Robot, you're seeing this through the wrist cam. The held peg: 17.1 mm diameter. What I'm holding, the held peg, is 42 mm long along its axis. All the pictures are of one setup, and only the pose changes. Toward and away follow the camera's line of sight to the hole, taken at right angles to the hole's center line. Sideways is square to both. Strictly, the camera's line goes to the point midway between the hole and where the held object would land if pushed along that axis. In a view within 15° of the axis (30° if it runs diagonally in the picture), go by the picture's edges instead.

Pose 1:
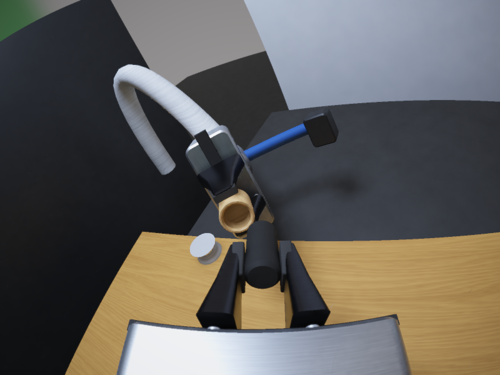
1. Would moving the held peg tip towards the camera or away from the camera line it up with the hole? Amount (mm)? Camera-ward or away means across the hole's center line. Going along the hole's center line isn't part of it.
Towards, 2.8 mm
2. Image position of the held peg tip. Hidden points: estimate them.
(261, 231)

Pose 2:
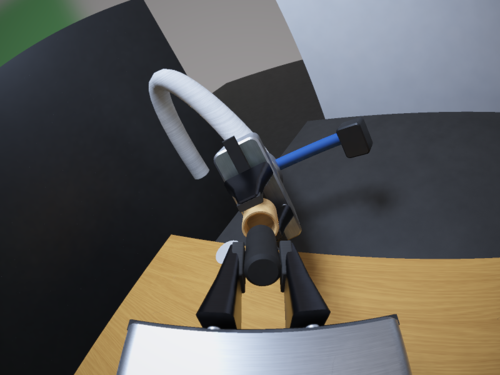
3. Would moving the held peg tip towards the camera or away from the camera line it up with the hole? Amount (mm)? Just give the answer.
Towards, 0.3 mm
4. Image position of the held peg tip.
(260, 237)

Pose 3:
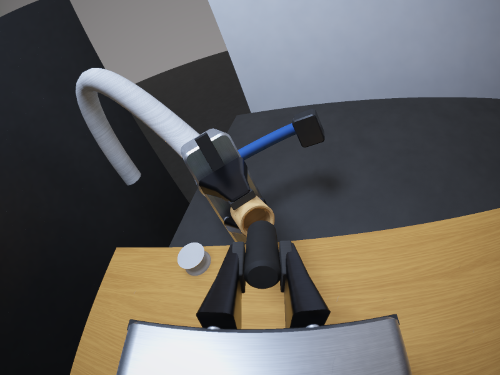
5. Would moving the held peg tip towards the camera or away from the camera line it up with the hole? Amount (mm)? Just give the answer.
Away, 1.4 mm
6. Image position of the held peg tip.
(261, 231)

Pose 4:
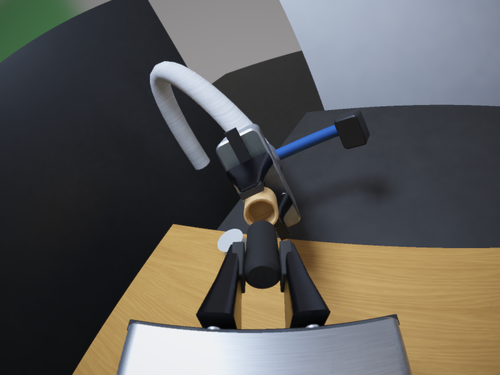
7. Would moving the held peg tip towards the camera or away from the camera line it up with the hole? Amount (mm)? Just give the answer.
0.0 mm
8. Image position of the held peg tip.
(261, 231)

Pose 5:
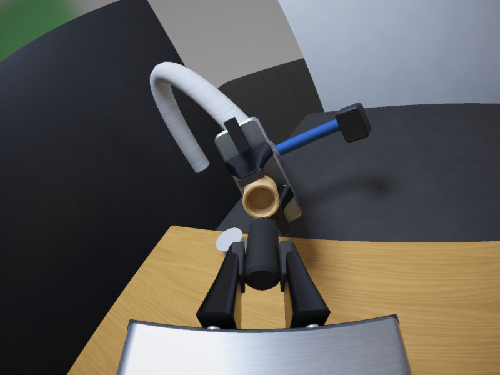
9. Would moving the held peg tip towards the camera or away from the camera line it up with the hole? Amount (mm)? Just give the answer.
Towards, 9.5 mm
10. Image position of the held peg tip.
(263, 228)

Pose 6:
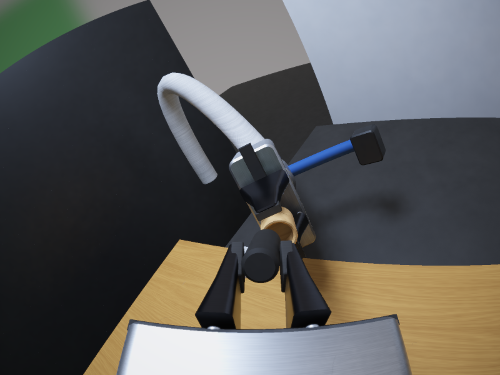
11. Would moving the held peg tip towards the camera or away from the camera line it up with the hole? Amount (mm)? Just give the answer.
Away, 2.1 mm
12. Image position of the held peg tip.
(266, 242)

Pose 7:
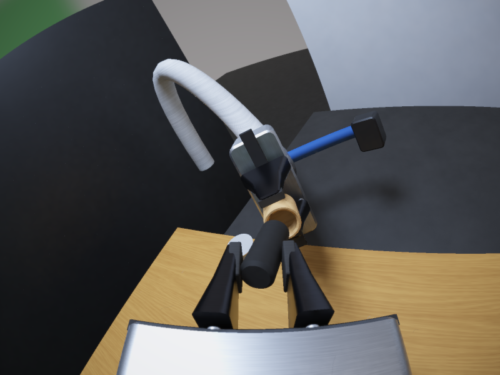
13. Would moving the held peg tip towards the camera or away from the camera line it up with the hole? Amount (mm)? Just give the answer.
Away, 1.6 mm
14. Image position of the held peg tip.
(275, 231)

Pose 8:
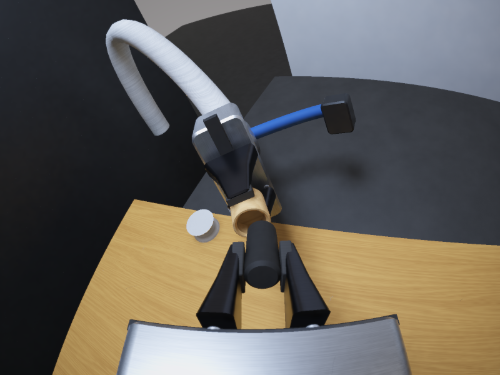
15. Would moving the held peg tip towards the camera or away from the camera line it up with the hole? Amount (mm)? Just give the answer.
Towards, 2.0 mm
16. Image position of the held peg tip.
(261, 231)
